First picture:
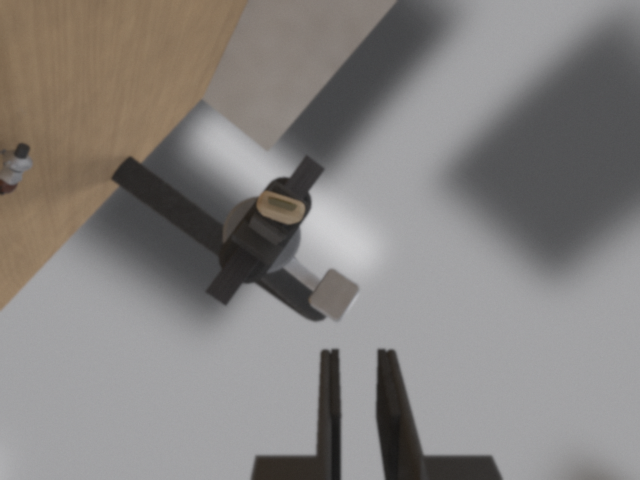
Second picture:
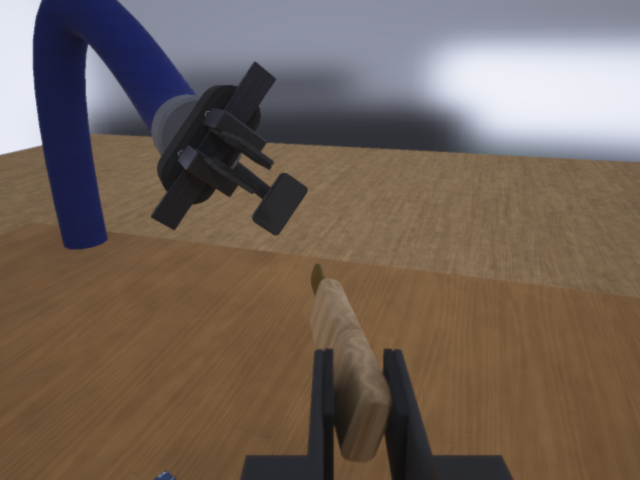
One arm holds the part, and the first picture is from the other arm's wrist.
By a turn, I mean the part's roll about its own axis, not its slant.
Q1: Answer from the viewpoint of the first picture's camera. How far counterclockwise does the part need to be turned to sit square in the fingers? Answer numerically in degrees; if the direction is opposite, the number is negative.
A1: -19

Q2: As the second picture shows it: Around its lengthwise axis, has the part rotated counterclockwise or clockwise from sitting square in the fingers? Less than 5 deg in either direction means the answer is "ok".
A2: Clockwise

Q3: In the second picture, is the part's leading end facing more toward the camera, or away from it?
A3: Away
